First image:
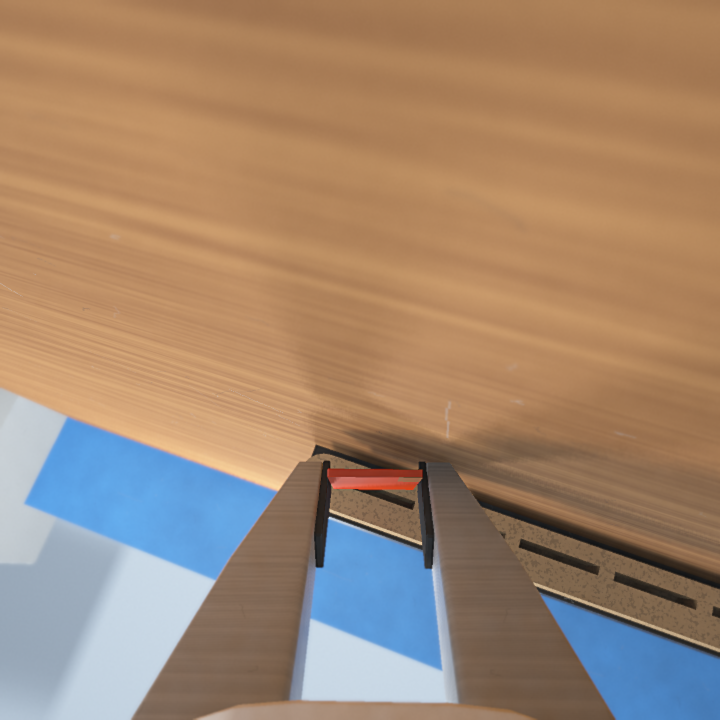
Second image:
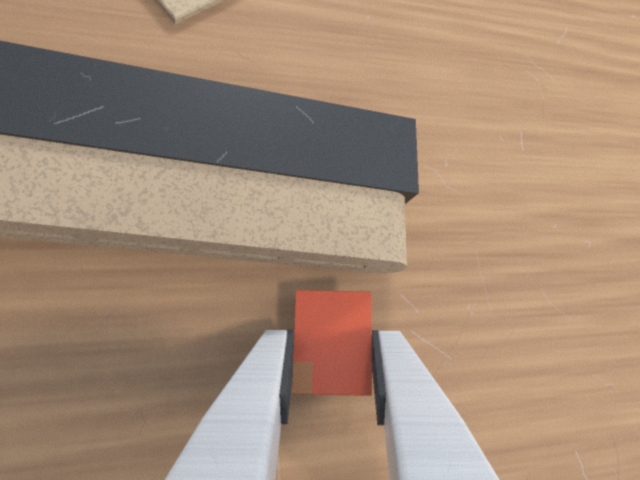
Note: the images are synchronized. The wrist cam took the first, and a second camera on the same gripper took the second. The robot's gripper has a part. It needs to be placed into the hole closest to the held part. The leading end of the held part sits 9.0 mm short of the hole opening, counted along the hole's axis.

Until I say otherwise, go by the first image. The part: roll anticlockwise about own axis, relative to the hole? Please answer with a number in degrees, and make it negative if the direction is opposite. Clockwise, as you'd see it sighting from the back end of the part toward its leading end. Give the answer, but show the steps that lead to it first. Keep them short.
Across its leading end, its midline runs from x=333, y=485 to x=412, y=486
Matched to the hole, that would run from x=336, y=472 to x=410, y=499
So it's rolled about 19° anticlockwise
So: 19
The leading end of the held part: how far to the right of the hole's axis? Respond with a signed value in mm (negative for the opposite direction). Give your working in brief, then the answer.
Leading end at x=373, y=485, hole at x=377, y=492
Gap along the axis ≈ 9.0 mm
Pushed straight in, it lands at x=373, y=488
Its miss has a component of 3.9 px to the left
Scale that way ≈ 3.15 px/mm
Offset = 3.9 / 3.15 = 1.2 mm
So: -1.2
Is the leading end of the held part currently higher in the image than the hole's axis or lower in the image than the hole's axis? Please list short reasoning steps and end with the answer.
Leading end at x=373, y=485, hole at x=377, y=492
Gap along the axis ≈ 9.0 mm
Pushed straight in, it lands at x=373, y=488
Its miss has a component of 3.9 px toward the top of the picture
Scale that way ≈ 3.21 px/mm
Offset = 3.9 / 3.21 = 1.2 mm
So: Higher
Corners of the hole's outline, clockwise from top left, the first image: x=341, y=475, x=415, y=501, x=412, y=510, x=338, y=484
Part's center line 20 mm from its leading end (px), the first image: x=374, y=478
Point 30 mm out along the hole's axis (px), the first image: x=378, y=482
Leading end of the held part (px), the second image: x=333, y=291
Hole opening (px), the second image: x=330, y=263
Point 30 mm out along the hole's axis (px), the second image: x=329, y=357
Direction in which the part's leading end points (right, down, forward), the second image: [0.03, -0.95, 0.31]
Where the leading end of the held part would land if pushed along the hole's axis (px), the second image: x=334, y=264
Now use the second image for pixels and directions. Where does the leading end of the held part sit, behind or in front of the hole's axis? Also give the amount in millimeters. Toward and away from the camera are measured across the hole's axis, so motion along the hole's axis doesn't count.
1.2 mm behind
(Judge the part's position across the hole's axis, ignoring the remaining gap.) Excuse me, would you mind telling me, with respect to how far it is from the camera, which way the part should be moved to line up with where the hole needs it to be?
Nearer the camera
